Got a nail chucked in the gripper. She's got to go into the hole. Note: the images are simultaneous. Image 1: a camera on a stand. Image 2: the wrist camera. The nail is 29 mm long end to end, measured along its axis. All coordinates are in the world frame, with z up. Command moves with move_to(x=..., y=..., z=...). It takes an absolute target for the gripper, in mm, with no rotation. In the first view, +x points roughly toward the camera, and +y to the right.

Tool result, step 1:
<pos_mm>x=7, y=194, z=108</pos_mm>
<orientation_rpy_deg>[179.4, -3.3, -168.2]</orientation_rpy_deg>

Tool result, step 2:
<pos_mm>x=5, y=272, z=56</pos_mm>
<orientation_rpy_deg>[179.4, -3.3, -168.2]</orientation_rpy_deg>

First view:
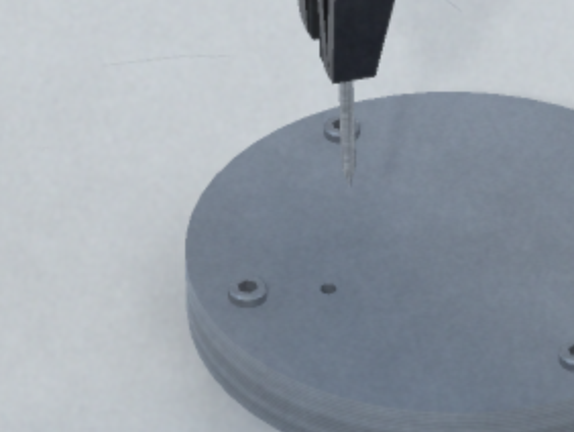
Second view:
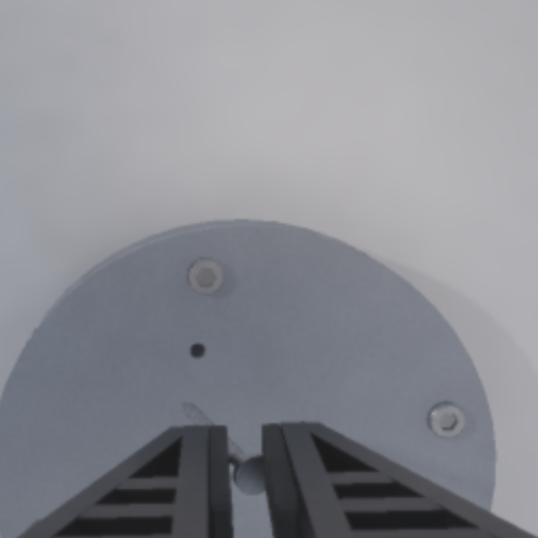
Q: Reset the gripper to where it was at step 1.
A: move_to(x=7, y=194, z=108)
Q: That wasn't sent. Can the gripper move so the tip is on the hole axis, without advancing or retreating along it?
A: move_to(x=2, y=269, z=56)
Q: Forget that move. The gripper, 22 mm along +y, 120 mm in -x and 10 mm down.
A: move_to(x=-115, y=294, z=46)
